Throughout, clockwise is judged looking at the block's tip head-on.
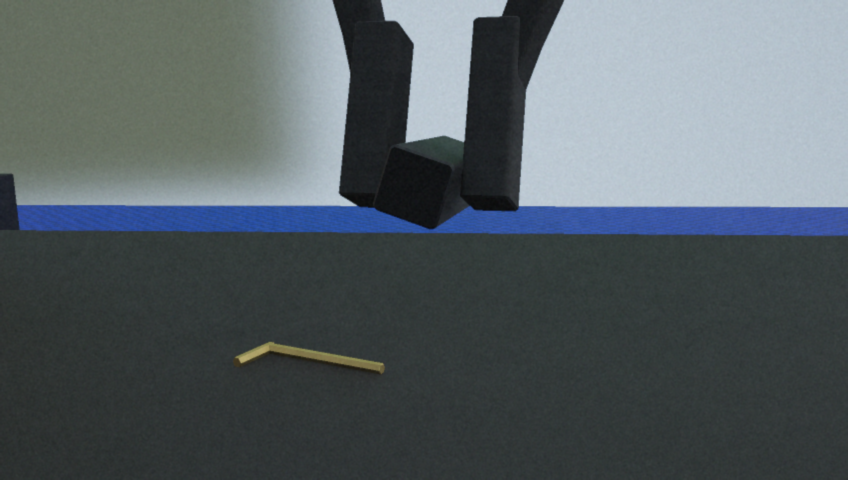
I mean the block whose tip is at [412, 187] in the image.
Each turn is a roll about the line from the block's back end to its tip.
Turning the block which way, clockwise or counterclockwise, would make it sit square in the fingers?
Counterclockwise
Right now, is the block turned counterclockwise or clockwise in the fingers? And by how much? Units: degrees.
Clockwise, 18°
